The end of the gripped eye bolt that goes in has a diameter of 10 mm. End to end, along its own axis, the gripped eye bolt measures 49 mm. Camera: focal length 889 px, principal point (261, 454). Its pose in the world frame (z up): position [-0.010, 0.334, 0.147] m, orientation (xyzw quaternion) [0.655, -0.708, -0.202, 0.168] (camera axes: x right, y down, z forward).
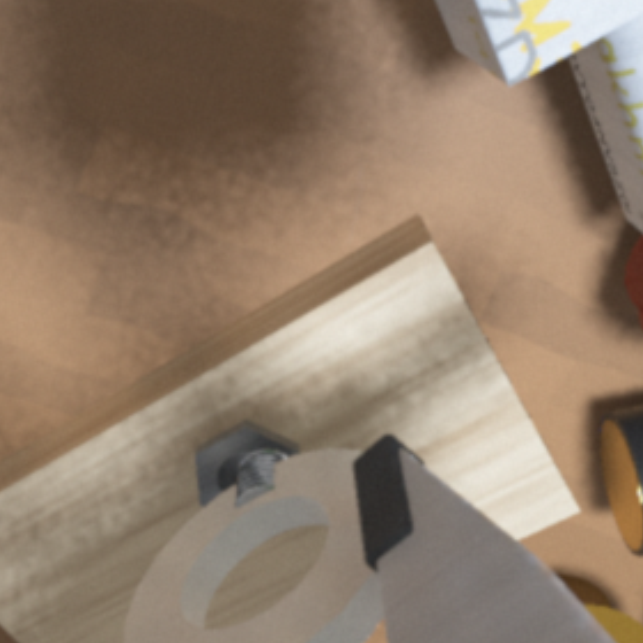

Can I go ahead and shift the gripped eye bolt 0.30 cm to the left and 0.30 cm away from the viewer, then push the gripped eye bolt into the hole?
Yes. It's already straight, so go ahead.
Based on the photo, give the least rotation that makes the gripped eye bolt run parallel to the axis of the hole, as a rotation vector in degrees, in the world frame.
[0, 1, 0]
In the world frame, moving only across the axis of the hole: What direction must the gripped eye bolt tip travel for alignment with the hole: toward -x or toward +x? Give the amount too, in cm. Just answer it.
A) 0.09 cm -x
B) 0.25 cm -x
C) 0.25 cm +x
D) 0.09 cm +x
B
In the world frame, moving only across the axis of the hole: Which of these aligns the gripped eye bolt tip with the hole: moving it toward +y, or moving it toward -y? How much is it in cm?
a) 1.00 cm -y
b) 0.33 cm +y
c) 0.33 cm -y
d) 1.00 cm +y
b
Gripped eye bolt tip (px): (266, 472)
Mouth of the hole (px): (248, 479)
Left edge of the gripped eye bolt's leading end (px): (237, 471)
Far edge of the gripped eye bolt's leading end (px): (265, 496)
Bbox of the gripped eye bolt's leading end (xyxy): [237, 448, 295, 496]
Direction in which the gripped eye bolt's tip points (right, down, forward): [0.02, -0.53, 0.85]
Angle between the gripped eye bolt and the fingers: 0.0°
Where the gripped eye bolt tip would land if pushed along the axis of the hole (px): (266, 465)
